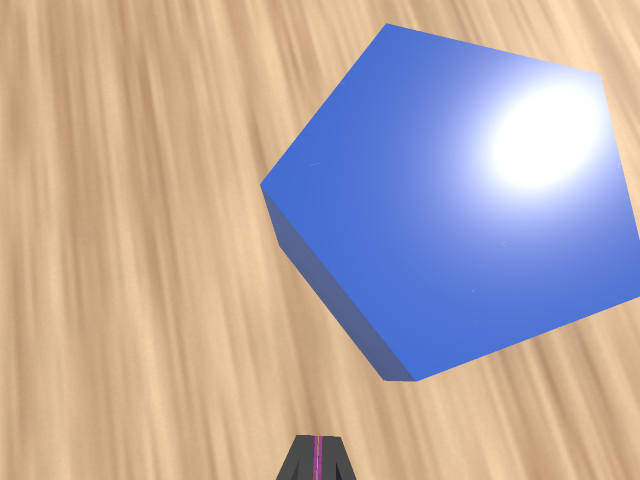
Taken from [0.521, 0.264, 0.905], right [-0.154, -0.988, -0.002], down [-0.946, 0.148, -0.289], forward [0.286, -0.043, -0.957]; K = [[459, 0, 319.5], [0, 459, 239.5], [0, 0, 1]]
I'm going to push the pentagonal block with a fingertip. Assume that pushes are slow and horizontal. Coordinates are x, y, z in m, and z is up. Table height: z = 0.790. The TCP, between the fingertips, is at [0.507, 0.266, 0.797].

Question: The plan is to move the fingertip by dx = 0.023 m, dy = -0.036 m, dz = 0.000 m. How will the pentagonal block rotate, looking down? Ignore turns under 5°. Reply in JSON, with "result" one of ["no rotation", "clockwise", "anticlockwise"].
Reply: {"result": "anticlockwise"}

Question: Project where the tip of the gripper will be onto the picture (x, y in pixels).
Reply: [452, 316]
